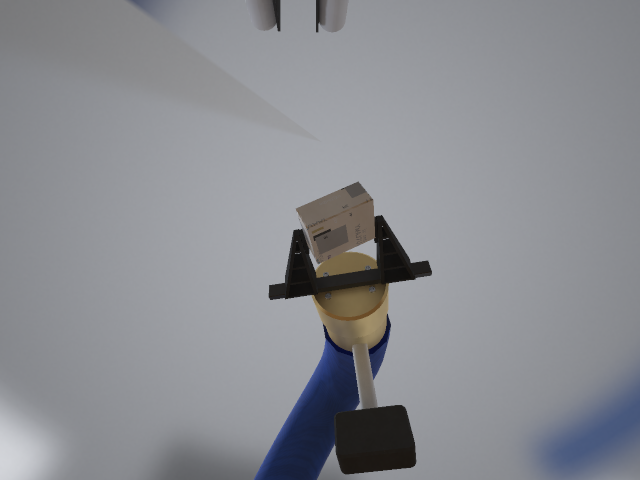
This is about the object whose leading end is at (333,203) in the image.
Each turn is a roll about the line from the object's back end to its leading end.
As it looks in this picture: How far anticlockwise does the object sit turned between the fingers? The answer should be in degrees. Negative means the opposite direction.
19
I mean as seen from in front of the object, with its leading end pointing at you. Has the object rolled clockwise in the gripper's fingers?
No
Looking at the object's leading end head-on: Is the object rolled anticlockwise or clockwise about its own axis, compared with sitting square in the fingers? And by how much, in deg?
19° anticlockwise
